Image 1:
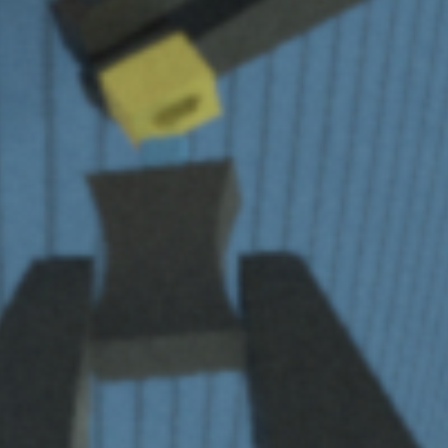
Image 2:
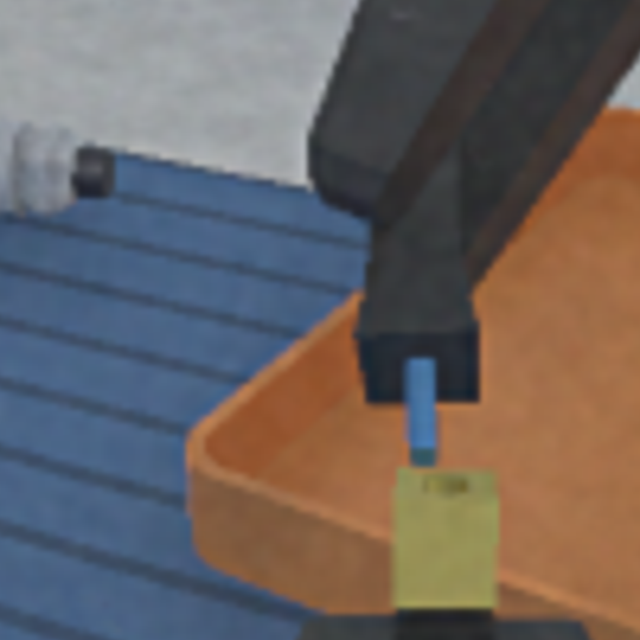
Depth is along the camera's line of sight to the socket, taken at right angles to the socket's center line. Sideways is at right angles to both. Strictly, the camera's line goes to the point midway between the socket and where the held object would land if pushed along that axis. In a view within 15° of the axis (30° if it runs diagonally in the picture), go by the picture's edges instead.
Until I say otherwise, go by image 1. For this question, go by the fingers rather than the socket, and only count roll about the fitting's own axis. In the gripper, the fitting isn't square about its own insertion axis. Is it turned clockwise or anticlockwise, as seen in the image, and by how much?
anticlockwise, 9°
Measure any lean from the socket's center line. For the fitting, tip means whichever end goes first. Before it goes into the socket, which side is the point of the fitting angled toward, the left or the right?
It's angled toward the right.
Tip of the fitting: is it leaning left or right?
Right.
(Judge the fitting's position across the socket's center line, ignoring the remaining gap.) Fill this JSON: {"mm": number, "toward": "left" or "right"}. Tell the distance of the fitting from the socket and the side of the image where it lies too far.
{"mm": 3.0, "toward": "left"}
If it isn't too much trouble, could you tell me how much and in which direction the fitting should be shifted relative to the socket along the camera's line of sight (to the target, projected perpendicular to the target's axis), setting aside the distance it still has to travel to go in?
0.9 mm toward the camera
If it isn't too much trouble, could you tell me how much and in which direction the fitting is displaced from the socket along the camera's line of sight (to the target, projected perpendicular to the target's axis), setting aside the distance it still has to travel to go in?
0.9 mm away from the camera
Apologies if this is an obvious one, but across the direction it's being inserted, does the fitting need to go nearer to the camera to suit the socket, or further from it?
nearer
